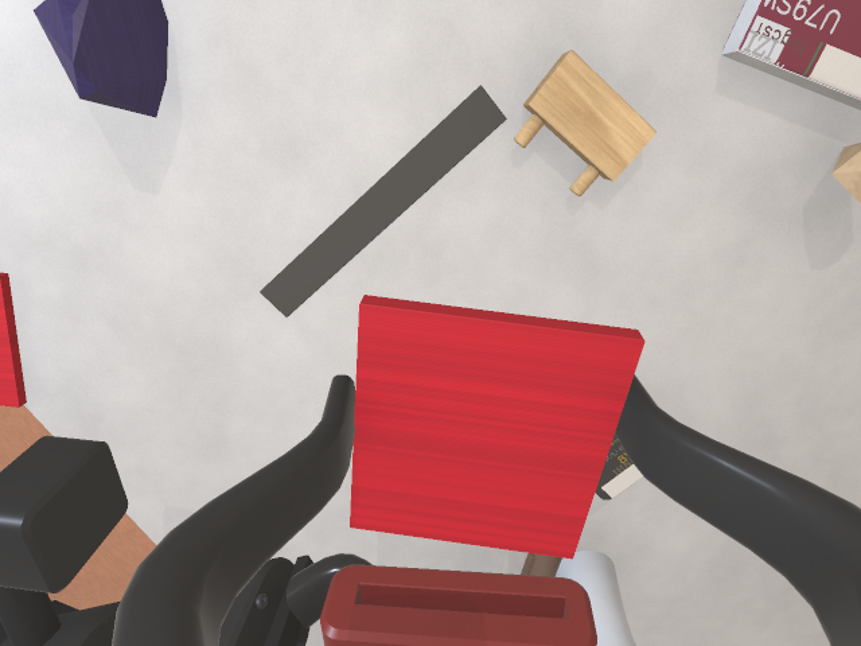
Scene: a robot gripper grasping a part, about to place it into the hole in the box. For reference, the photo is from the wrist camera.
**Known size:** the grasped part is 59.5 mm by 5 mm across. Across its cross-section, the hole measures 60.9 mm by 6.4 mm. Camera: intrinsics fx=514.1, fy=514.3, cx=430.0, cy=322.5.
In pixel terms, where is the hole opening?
[460, 600]
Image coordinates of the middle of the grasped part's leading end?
[460, 536]
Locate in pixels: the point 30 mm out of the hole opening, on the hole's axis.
[460, 525]
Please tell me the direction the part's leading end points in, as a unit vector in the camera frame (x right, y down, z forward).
[-0.10, 0.89, 0.45]
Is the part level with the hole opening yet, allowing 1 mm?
no
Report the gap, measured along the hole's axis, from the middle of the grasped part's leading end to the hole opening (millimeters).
26 mm
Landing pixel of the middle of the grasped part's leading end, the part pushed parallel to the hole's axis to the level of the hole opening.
[460, 599]
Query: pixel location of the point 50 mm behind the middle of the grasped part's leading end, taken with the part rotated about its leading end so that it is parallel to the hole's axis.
[461, 377]
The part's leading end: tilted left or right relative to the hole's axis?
left
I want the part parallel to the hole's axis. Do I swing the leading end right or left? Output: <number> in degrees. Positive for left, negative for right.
-7
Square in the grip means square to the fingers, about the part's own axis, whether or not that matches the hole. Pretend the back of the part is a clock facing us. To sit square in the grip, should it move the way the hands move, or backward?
It should move backward, 6°.
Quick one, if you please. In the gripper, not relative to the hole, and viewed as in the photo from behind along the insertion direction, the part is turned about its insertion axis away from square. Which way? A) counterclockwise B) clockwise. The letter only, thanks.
B
